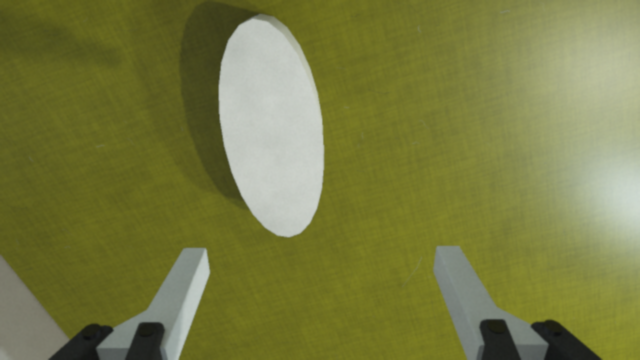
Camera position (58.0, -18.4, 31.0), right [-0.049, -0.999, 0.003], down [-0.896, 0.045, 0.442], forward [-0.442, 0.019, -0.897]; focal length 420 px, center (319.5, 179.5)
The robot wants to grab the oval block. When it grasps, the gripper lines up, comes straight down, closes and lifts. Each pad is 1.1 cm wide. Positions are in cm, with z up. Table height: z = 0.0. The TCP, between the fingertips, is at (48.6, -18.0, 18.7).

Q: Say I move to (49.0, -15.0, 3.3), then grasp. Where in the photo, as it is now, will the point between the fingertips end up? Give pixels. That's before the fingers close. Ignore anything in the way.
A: (276, 120)

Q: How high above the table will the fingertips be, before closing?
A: 3.3 cm

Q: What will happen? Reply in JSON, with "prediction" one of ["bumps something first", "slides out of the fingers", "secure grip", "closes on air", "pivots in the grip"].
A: {"prediction": "secure grip"}
